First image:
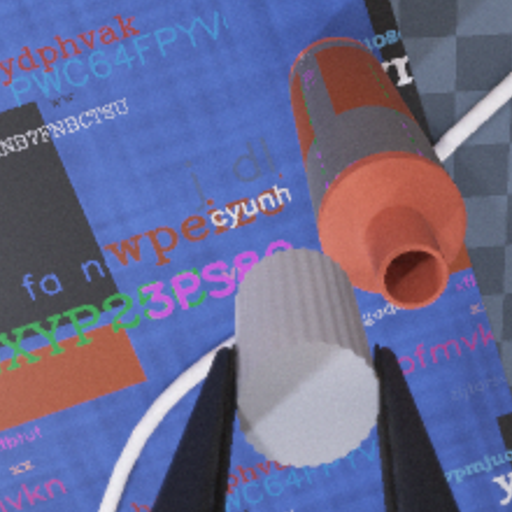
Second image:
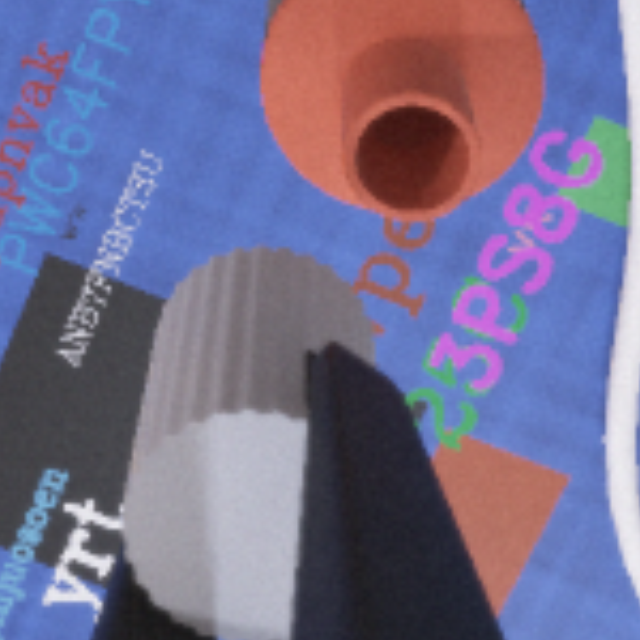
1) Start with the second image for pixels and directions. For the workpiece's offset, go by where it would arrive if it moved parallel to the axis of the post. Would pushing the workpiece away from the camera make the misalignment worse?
Yes
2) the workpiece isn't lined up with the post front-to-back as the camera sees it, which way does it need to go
forward, toward the camera
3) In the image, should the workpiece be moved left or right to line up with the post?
Right
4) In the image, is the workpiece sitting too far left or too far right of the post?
Left
